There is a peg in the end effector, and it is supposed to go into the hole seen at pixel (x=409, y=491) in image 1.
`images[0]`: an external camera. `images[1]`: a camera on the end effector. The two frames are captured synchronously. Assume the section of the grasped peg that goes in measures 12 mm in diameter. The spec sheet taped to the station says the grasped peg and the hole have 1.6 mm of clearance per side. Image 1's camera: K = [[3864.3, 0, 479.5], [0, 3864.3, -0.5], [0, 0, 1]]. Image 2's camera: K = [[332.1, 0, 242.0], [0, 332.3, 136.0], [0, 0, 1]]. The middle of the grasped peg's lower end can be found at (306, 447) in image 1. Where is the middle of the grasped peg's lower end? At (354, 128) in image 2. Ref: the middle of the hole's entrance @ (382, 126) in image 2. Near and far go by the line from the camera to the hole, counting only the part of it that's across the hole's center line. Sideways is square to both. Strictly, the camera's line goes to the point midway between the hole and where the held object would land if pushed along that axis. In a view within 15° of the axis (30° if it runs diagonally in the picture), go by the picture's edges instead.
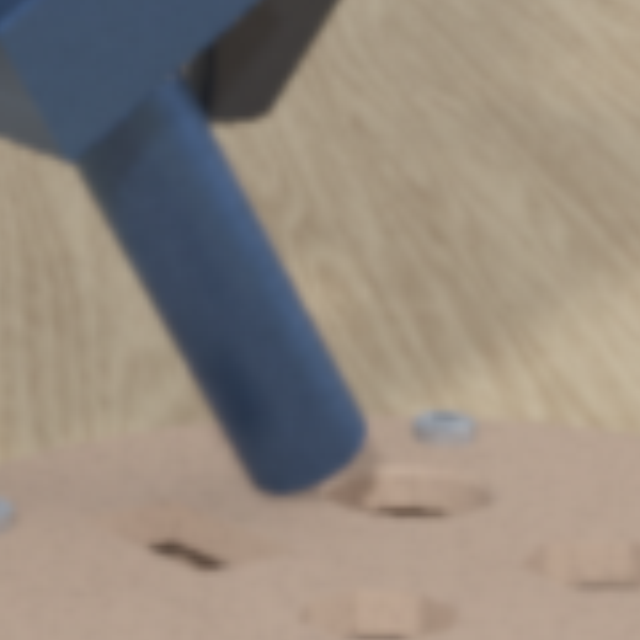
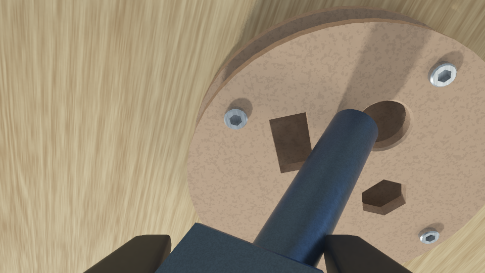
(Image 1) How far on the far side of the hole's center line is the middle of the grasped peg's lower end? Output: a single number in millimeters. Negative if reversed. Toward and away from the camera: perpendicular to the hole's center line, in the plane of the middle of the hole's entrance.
-2
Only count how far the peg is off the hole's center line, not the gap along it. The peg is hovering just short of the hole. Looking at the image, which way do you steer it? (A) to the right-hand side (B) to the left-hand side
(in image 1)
A
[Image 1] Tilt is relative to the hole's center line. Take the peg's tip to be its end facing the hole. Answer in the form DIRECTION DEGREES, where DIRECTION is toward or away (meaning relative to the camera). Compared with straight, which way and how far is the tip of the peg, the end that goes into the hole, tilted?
away 25
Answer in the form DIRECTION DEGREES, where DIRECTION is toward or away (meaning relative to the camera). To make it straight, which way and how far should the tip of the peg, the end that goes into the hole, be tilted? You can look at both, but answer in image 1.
toward 25
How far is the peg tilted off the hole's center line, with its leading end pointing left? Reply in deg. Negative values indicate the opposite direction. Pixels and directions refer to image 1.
-24
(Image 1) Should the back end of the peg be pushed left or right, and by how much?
Right, 24°
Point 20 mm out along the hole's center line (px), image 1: (415, 275)
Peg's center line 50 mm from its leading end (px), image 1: (71, 17)
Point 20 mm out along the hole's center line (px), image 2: (415, 172)
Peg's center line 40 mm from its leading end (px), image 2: (284, 254)
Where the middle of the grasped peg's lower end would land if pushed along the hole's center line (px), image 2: (349, 120)
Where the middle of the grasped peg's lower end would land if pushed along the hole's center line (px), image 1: (305, 495)
